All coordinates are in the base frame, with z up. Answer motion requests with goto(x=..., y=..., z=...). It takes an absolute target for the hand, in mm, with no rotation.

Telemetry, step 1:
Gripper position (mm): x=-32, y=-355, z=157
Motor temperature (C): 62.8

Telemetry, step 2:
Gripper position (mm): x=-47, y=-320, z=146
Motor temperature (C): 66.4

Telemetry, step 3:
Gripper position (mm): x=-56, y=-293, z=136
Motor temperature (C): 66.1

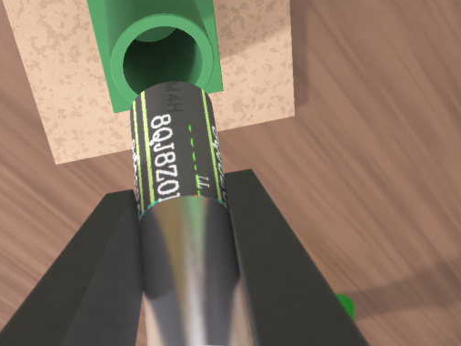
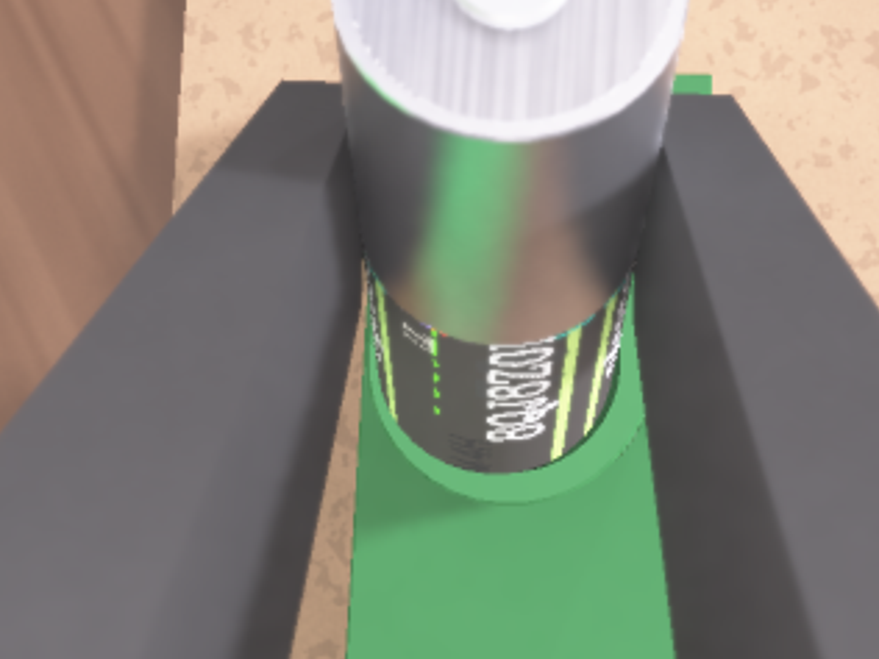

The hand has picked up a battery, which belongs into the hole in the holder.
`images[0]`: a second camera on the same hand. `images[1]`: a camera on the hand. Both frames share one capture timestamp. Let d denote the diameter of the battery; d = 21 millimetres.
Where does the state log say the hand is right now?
x=-56, y=-293, z=136

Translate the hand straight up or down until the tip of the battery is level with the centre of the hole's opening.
goto(x=-56, y=-293, z=108)

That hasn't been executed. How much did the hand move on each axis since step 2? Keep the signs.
x=-9, y=27, z=-10
